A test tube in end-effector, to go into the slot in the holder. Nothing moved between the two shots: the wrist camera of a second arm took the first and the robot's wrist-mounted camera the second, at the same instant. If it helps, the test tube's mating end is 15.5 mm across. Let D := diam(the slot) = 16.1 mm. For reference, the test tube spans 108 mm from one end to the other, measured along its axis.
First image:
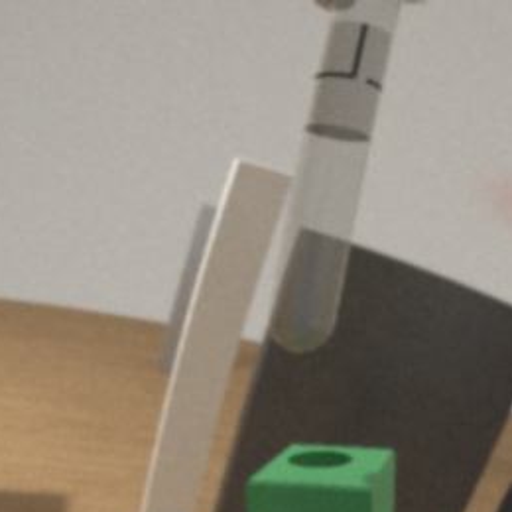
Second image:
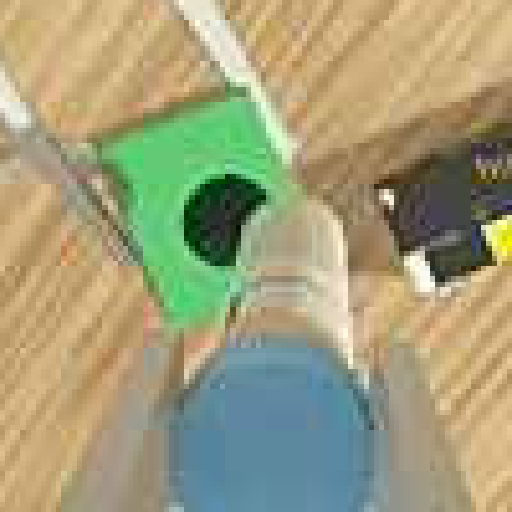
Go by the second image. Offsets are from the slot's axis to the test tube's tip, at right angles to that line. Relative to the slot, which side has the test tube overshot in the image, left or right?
Right

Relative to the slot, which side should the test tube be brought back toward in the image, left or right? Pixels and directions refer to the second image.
Left

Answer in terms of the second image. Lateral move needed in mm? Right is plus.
-6.8 mm

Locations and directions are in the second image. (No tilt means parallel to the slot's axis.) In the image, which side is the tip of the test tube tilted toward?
Right

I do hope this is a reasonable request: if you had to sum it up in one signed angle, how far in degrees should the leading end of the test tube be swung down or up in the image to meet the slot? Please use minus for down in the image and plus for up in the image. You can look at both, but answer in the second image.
-4.7°
